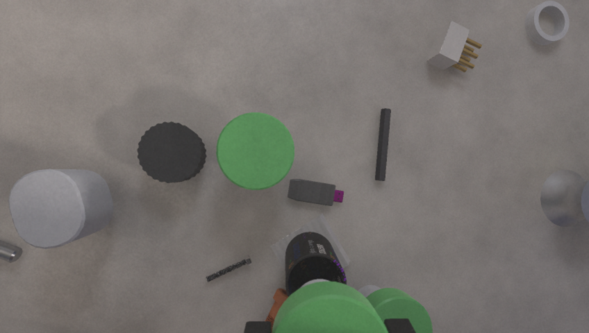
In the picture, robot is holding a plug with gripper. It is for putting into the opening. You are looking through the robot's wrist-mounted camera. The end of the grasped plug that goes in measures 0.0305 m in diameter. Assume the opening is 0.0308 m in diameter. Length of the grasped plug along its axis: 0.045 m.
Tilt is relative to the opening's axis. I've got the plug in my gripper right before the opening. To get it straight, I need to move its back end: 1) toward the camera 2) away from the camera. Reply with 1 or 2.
2
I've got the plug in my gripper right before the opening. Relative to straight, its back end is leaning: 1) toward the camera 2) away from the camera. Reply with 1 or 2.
1
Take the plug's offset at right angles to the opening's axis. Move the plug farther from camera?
No
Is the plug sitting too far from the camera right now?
Yes
